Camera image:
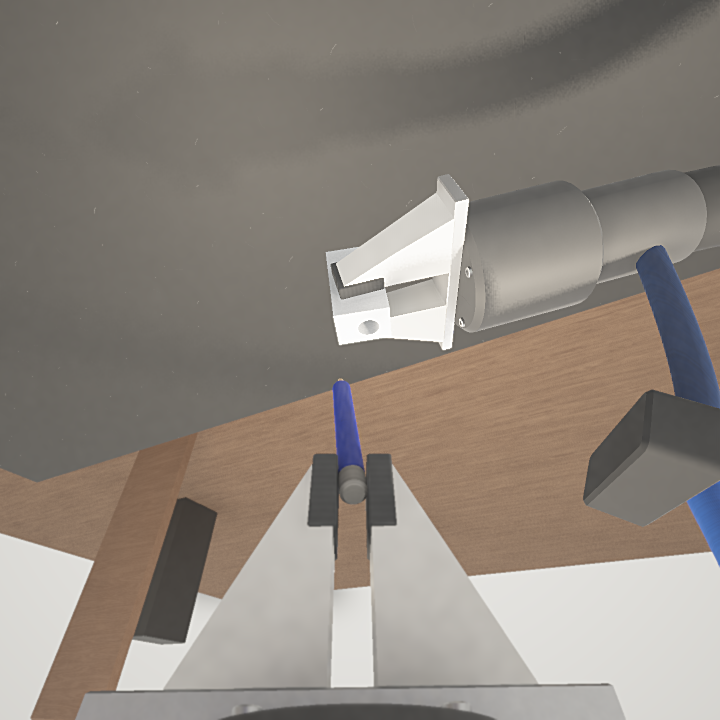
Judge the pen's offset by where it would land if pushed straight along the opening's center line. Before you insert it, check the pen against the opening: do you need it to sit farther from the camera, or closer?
Closer

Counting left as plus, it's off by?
17.0 mm

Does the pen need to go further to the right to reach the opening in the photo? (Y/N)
Y

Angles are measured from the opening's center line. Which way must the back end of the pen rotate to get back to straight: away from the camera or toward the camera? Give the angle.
Away from the camera, 34°

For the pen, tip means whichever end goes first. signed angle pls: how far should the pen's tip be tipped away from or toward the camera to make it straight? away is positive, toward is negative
-34°

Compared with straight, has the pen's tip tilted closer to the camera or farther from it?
Farther from the camera.
